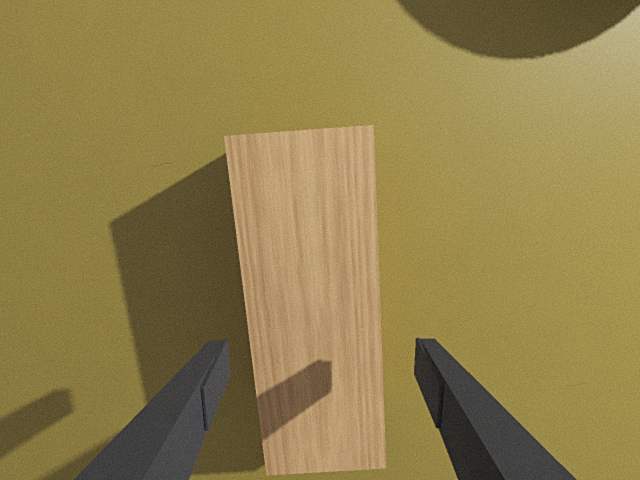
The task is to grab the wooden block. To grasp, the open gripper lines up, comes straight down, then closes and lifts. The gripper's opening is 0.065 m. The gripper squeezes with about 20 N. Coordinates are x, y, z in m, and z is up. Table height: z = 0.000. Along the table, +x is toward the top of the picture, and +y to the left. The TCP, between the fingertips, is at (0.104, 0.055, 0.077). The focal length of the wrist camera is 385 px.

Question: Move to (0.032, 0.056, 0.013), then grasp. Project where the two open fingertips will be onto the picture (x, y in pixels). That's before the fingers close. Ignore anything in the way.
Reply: (262, 412) and (379, 411)

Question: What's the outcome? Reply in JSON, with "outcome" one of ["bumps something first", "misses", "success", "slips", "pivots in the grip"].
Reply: {"outcome": "success"}
